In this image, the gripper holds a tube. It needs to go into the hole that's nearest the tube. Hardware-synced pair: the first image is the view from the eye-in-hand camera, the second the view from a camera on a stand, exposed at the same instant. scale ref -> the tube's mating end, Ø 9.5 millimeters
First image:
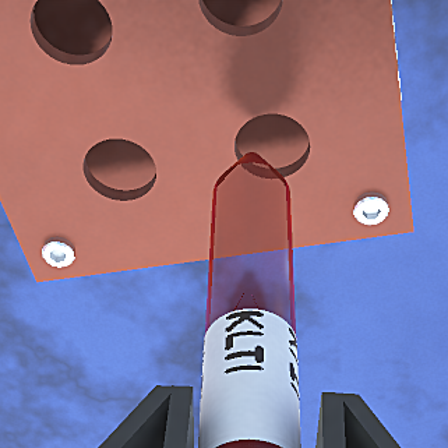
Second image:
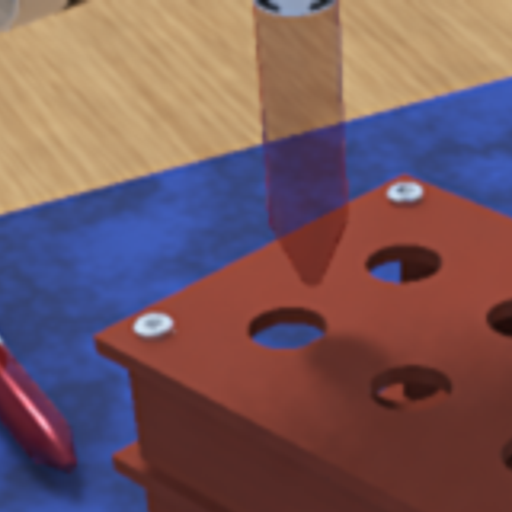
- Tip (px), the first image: (251, 160)
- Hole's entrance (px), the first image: (272, 147)
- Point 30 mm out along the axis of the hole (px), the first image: (266, 297)
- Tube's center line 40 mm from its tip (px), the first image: (250, 370)
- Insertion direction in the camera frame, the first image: [0.06, -0.74, 0.67]
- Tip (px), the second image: (311, 281)
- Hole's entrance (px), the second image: (287, 327)
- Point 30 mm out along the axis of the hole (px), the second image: (269, 97)
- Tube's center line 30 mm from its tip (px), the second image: (298, 48)
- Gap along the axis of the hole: 6.8 mm
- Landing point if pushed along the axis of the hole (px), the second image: (315, 329)
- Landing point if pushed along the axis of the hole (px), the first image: (253, 130)
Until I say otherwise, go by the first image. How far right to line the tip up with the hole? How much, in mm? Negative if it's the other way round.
+2.6
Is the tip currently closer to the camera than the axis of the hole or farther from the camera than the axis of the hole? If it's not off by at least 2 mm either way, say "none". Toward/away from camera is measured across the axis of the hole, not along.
Closer
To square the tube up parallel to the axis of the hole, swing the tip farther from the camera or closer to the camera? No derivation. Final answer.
Closer
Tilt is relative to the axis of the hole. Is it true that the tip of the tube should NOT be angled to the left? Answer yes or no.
yes
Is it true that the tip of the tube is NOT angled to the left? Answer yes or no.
no
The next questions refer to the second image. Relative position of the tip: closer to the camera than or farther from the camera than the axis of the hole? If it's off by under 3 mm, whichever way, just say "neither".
neither
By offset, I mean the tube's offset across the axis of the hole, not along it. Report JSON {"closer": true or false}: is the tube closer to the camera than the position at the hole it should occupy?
{"closer": true}
